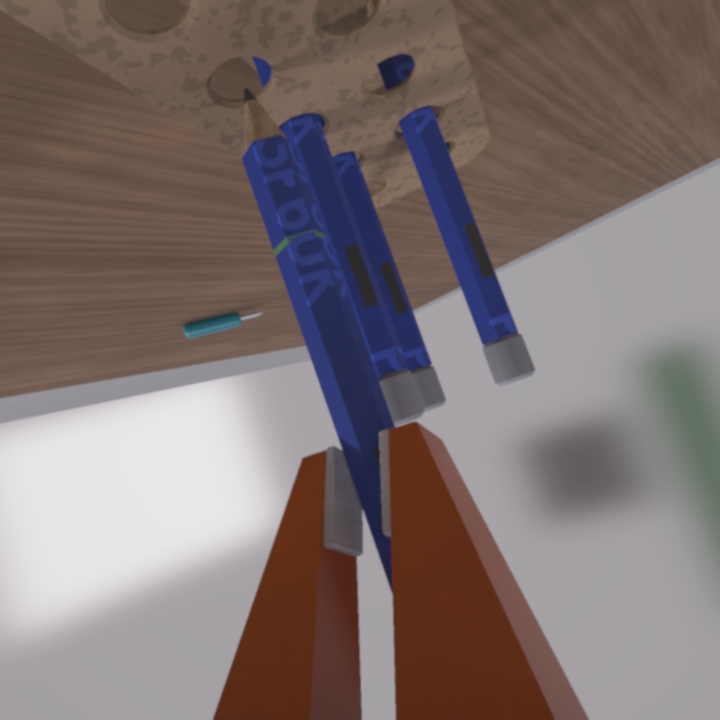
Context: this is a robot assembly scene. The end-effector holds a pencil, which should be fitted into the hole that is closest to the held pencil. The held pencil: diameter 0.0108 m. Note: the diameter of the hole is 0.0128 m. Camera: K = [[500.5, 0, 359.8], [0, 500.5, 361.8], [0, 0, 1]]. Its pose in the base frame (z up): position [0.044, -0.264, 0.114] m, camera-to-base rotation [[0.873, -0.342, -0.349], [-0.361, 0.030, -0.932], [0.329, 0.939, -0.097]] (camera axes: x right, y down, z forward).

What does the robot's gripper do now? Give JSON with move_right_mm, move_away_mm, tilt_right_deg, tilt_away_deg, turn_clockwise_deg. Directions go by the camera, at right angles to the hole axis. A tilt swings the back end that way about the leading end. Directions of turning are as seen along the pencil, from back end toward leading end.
{"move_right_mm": -0.1, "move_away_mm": 0.7, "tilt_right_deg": 0, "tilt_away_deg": 0, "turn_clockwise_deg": 0}
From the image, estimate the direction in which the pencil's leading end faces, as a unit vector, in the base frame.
[0.00, 0.00, -1.00]
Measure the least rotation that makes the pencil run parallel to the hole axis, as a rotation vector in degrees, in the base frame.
[0, 0, 0]
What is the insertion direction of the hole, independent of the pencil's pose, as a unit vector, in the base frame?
[0.00, 0.00, -1.00]
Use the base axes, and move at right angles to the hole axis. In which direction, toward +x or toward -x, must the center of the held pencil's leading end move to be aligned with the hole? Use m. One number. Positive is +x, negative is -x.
0.000
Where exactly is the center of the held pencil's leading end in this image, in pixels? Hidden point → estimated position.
(246, 90)
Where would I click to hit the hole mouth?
(243, 83)
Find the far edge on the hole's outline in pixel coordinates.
(250, 103)
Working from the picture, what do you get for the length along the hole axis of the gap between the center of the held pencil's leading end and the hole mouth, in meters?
0.002
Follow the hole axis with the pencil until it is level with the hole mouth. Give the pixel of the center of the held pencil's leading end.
(243, 81)
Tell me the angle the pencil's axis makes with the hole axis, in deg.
0
